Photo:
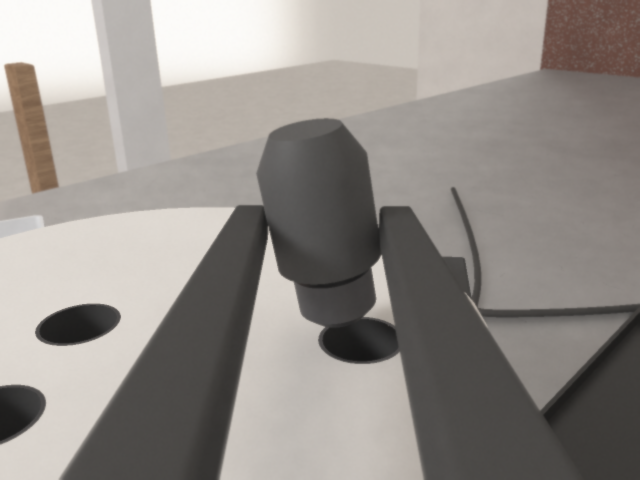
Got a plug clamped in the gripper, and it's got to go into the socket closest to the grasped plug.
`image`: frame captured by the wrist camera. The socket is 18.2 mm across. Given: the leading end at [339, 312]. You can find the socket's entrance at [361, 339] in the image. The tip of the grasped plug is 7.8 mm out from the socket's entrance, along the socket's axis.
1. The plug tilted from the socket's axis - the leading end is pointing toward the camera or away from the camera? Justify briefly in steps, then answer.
If it were straight, the plug would be seen about 60° from end-on
It's seen about 59° from end-on
Its upper end leans 60 - 59 = 1° toward the camera, so its leading end points away from the camera
Final answer: away
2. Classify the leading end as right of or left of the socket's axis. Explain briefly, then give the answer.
Leading end at [339, 312], socket at [361, 339]
Gap along the axis ≈ 7.8 mm
Pushed straight in, it lands at [340, 341]
Its miss has a component of 21.3 px left
Scale that way ≈ 4.32 px/mm
Offset = 21.3 / 4.32 = 4.9 mm
Final answer: left
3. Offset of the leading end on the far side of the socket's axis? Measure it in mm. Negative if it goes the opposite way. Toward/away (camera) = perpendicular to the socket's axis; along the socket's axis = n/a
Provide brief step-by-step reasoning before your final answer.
Leading end at [339, 312], socket at [361, 339]
Gap along the axis ≈ 7.8 mm
Pushed straight in, it lands at [340, 341]
Its miss has a component of 2.9 px toward the camera
Scale that way ≈ 2.36 px/mm
Offset = 2.9 / 2.36 = 1.2 mm
Final answer: -1.2
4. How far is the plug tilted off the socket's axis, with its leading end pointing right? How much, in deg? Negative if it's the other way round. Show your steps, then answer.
Leading end at [339, 312]
30 mm back along its center line: [316, 189]
If it were straight, that would be at [337, 186]
The difference has a component of 21.4 px left
At about 4.84 px/mm, that's 21.4 / 4.84 = 4.4 mm
Its upper end leans asin(4.4 / 30) = 8° that way, so its leading end points right
Final answer: +8
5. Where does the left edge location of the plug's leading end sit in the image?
[313, 315]
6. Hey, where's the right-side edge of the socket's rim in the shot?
[400, 339]
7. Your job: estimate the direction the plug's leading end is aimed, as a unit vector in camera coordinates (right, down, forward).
[0.17, 0.90, 0.41]
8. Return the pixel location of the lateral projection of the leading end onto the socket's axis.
[361, 309]
